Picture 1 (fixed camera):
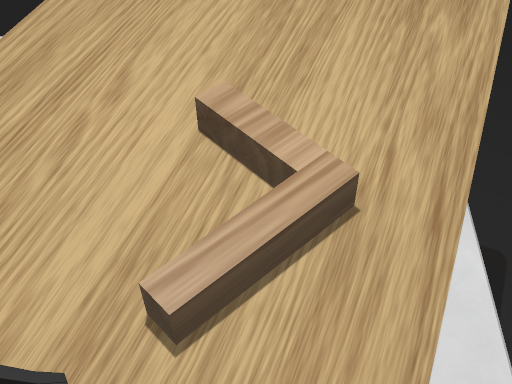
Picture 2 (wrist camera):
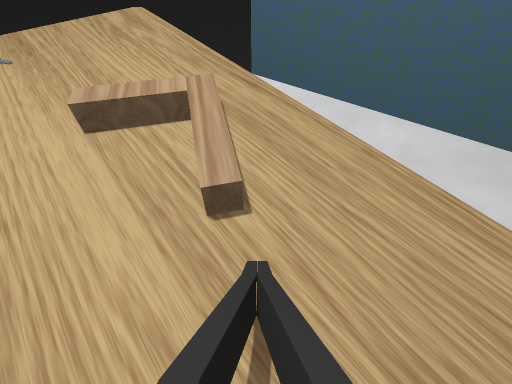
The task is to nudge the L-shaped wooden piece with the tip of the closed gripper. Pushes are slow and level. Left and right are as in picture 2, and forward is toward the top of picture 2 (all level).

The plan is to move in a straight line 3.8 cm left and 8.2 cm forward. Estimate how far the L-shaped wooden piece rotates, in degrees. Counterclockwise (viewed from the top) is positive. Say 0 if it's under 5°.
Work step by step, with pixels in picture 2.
The push goes from (256, 280) to (205, 170).
In picture 2, it goes mostly up.
The center of mass is at (177, 120). Projected to the push's height, it's at (175, 112).
The push's line passes through the center of mass.
Pushing up, through the center of mass, slides it with almost no turn.
Answer: 0
